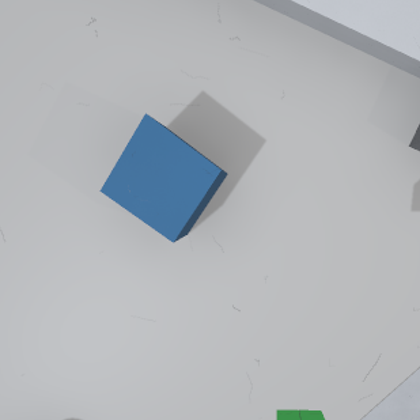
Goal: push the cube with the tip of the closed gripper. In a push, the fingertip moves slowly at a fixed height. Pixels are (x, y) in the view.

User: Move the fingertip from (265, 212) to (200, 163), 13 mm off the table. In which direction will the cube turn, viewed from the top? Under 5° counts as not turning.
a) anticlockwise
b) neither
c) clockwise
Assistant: a

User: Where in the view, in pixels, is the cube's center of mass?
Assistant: (169, 181)

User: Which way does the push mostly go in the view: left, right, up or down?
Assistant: left
